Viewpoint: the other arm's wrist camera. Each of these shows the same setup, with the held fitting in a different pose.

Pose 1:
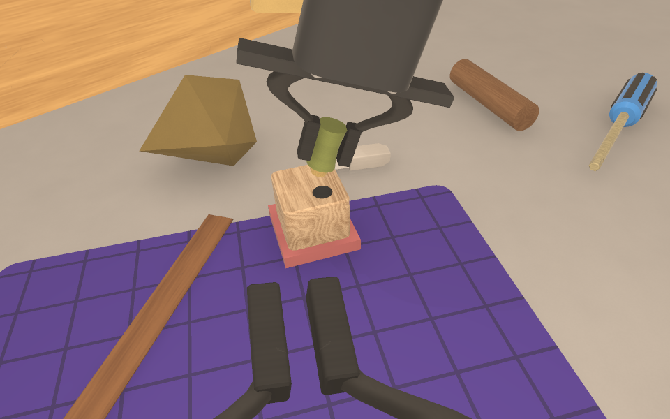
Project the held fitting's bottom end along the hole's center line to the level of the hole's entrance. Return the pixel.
[319, 193]
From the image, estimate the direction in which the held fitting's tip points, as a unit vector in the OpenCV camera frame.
[-0.27, 0.76, 0.59]
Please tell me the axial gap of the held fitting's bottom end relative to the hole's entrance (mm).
14.4

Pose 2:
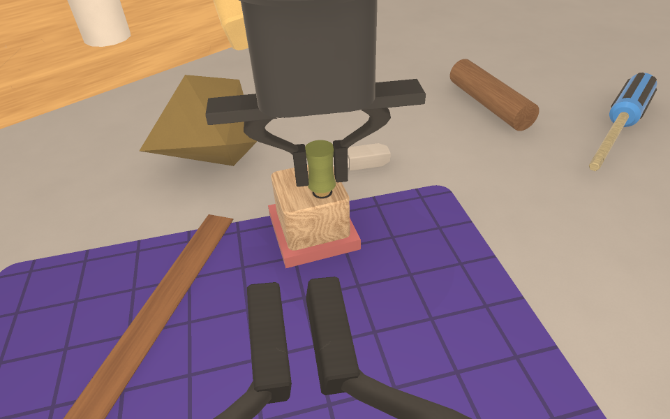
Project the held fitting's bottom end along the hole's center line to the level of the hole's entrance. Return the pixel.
[322, 192]
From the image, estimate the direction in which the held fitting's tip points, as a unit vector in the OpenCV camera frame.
[0.04, 0.74, 0.67]
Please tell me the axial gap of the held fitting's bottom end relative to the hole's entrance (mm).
0.2

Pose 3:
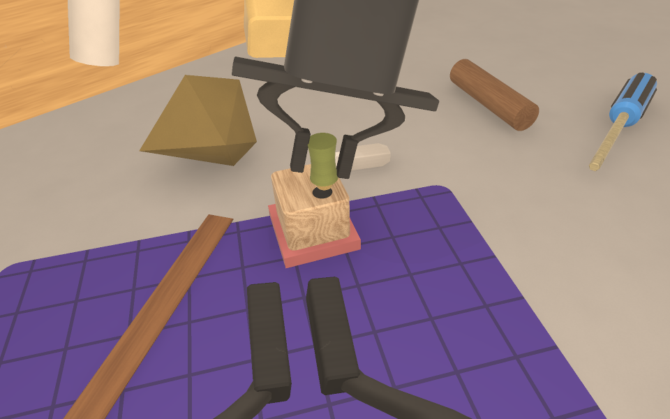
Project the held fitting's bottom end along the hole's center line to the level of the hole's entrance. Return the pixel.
[324, 190]
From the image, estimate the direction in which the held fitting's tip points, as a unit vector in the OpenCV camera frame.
[0.04, 0.74, 0.67]
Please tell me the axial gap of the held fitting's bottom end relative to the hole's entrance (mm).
3.9

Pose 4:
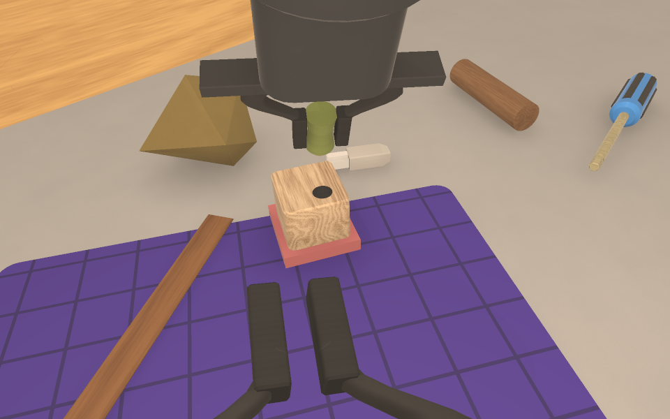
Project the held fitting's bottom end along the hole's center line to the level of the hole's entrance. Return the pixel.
[321, 186]
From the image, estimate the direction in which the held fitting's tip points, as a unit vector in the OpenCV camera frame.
[-0.06, 0.47, 0.88]
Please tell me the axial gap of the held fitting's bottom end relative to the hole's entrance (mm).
24.8

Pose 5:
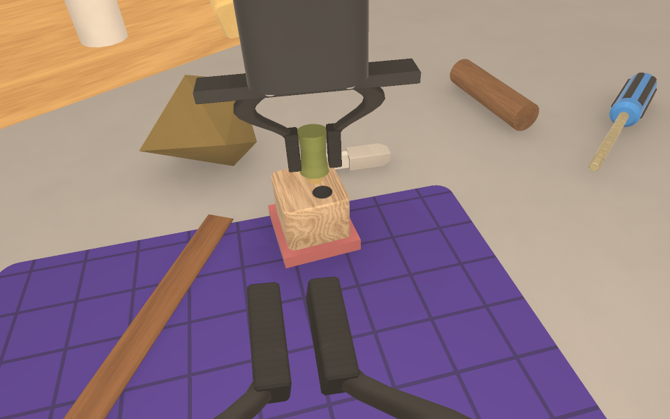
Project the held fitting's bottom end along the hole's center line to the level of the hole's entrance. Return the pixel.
[316, 194]
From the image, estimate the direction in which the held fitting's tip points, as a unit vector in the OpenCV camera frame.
[0.02, 0.81, 0.59]
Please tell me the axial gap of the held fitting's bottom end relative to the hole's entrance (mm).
10.5

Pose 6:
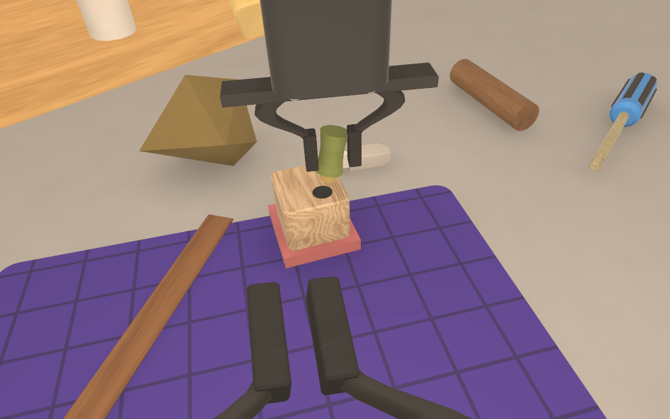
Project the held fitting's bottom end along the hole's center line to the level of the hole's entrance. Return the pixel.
[328, 186]
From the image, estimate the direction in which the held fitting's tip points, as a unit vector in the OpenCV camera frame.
[-0.13, 0.83, 0.54]
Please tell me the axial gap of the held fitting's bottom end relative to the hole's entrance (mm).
5.4

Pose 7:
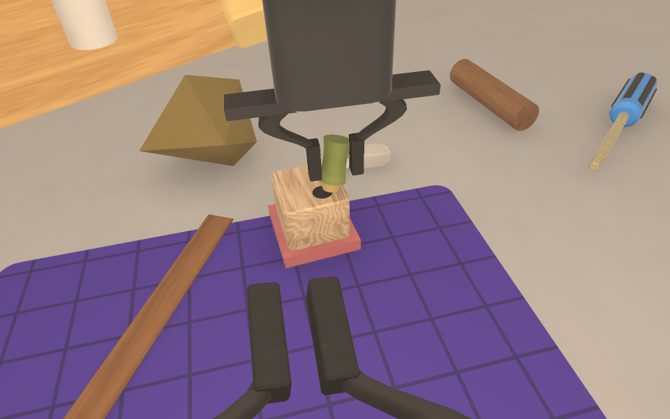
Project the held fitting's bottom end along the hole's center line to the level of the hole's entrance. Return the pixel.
[330, 191]
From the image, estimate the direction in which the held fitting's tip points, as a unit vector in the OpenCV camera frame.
[-0.15, 0.90, 0.42]
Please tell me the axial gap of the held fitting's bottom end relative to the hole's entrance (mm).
1.6

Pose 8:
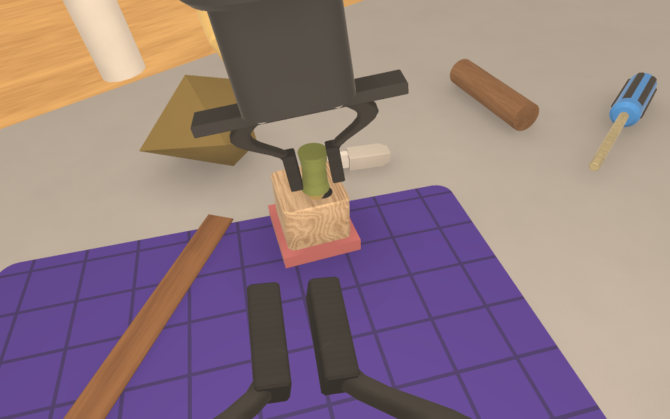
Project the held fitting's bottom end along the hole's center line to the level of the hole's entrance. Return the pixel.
[316, 195]
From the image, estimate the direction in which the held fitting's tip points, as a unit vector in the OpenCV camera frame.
[0.03, 0.74, 0.67]
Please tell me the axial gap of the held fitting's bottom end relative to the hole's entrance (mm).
0.2
